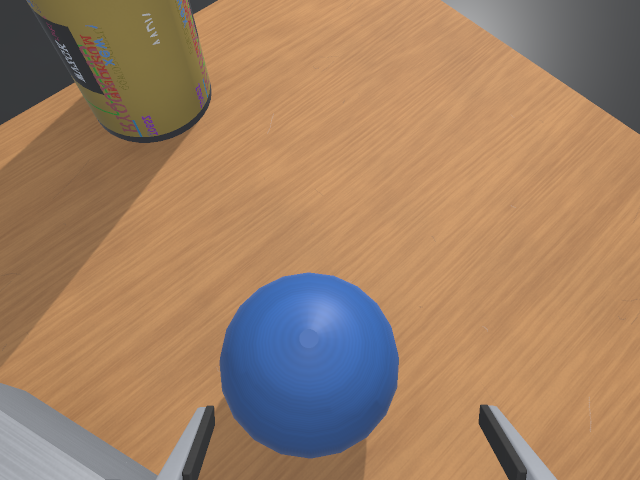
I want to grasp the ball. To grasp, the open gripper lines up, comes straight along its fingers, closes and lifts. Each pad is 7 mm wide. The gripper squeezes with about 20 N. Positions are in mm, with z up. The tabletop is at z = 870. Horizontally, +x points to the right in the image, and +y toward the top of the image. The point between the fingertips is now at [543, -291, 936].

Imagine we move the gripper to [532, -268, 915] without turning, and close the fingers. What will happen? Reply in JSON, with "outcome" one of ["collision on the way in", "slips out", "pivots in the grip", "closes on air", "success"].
{"outcome": "success"}

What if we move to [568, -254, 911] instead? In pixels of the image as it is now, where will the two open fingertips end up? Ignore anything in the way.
[303, 318] and [511, 317]

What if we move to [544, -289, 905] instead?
[233, 421] and [454, 419]

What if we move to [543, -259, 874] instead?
[247, 355] and [425, 354]

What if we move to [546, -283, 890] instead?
[243, 408] and [445, 407]
